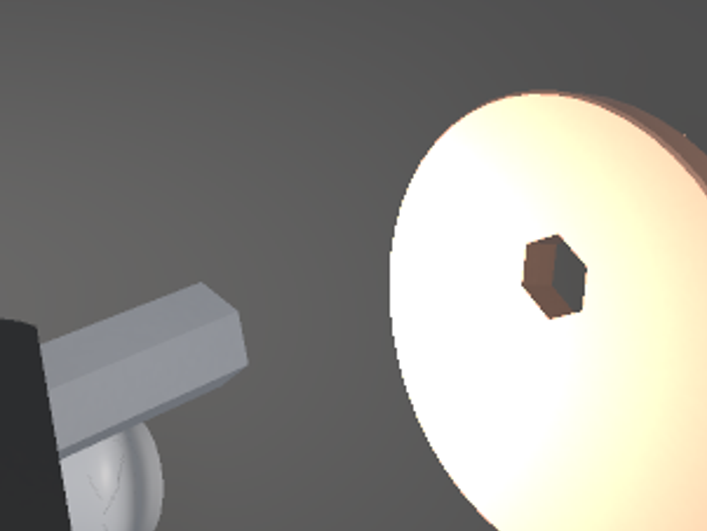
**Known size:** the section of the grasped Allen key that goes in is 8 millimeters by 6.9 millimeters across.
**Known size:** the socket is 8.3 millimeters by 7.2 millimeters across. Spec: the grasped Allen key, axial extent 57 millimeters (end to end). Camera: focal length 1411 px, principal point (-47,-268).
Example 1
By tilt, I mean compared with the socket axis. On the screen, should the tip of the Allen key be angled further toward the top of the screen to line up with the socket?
No

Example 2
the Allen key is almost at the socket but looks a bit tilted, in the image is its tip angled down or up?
its tip is angled up.

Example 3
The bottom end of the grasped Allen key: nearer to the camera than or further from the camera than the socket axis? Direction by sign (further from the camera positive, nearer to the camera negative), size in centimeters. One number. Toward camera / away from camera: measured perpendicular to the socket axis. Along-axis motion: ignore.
-0.36

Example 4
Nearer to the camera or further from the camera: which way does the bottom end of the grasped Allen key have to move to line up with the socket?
further

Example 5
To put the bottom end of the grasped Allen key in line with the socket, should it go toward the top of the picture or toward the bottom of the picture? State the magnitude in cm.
up, 0.42 cm

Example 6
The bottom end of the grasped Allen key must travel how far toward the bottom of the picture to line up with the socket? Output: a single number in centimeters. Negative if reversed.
-0.42

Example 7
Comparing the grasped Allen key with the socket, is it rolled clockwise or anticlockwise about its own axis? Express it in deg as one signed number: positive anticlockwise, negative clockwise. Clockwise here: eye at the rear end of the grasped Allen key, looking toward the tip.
14

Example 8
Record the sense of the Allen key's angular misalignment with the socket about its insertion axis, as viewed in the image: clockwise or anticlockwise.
anticlockwise

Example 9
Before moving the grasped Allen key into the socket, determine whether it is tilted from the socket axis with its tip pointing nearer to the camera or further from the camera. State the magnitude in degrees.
further, 6°

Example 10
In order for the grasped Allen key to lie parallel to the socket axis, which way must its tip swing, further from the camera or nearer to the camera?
nearer

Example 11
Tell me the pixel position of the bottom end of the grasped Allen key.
(215,331)

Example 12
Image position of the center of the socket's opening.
(553,276)

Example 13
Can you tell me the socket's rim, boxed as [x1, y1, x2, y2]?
[522, 234, 586, 318]

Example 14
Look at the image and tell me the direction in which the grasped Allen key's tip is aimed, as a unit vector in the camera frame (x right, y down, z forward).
[0.80, -0.03, 0.60]

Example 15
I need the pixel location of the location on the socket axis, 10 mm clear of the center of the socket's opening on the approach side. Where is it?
(480,276)

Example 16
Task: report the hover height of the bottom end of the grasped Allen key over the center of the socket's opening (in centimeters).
4.46 cm

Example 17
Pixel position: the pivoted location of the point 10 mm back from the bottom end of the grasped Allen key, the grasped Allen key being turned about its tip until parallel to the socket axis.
(112,334)

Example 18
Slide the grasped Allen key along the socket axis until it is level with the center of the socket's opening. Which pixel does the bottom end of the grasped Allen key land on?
(592,323)
